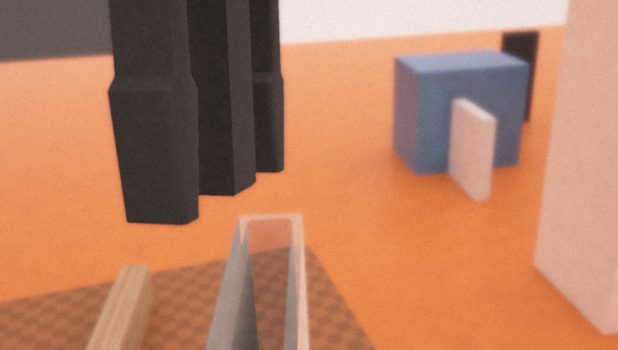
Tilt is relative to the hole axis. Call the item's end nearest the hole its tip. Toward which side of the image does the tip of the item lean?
Left
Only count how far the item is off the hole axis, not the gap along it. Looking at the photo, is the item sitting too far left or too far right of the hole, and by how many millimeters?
Too far left, 4 mm
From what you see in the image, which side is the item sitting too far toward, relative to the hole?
The left
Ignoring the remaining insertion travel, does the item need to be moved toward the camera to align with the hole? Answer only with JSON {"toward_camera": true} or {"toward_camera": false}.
{"toward_camera": true}
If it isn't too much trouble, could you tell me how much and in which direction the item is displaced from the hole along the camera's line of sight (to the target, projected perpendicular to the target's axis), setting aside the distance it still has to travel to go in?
1 mm away from the camera
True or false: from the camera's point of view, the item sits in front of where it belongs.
False
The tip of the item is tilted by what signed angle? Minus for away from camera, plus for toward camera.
+13°
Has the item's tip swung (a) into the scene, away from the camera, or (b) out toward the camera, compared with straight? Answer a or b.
b
